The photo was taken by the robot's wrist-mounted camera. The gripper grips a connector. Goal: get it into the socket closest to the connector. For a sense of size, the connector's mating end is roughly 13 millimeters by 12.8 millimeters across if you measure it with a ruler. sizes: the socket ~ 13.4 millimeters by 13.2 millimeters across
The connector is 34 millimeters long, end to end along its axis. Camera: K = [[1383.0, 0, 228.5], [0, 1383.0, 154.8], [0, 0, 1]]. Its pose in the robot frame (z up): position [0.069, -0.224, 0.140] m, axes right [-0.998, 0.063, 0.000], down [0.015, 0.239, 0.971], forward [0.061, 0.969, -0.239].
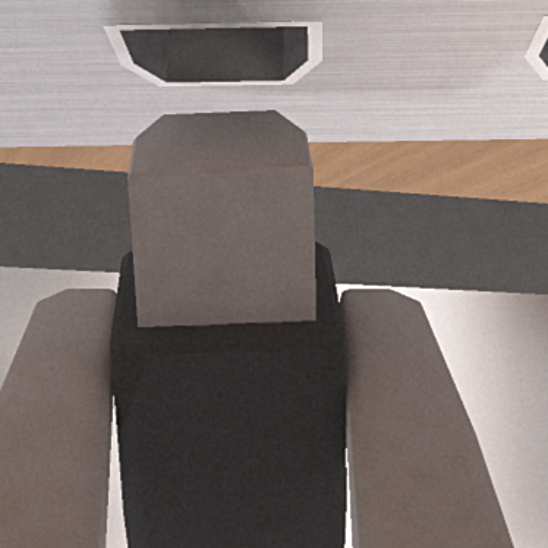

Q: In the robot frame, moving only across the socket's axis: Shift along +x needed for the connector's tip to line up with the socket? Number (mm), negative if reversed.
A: 0.0
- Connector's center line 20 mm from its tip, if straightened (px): (219, 412)
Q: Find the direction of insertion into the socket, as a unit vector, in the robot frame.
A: [0.00, 0.00, -1.00]
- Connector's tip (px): (219, 139)
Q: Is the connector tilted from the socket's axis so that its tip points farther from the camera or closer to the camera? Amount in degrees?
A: 35° closer
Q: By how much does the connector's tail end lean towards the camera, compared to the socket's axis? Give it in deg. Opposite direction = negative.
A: -35
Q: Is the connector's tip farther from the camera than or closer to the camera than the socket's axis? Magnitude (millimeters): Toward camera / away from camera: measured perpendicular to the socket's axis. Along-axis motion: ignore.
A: 0.0 mm
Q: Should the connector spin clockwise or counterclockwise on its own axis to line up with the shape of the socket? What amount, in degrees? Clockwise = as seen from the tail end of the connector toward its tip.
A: 4° counterclockwise
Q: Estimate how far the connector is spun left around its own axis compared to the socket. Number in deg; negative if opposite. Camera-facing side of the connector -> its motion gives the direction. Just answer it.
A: -4
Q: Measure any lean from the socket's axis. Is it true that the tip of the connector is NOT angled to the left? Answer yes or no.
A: no
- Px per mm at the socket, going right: 13.2
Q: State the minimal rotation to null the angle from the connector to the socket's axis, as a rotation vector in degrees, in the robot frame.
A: [35, 0, 0]
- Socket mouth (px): (219, 56)
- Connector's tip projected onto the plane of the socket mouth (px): (220, 56)
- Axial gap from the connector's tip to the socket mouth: 6.5 mm
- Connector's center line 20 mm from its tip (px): (230, 374)
